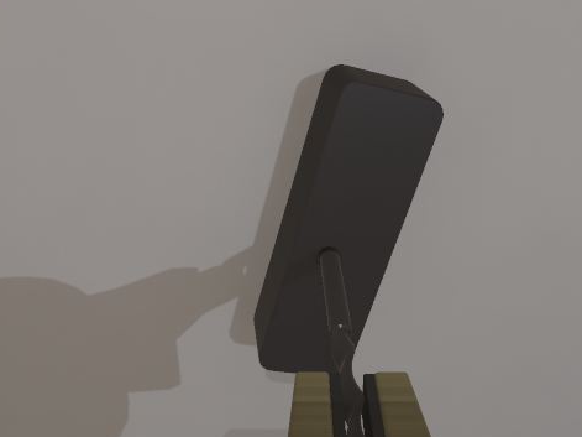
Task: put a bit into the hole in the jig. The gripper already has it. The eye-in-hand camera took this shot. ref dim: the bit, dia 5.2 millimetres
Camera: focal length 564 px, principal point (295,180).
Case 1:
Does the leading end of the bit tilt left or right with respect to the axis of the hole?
Right
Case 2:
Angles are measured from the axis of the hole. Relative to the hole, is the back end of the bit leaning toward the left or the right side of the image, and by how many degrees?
Toward the left side, 7 degrees
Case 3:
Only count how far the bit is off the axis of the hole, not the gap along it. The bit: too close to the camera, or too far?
Too close
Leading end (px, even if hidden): (329,257)
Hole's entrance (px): (327,256)
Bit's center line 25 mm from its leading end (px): (339,321)
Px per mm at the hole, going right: 3.7
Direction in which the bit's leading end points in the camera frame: [-0.04, -0.46, 0.89]
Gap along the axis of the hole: 2.0 mm
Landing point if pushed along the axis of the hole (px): (327,253)
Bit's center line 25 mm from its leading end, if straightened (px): (351,315)
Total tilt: 8°
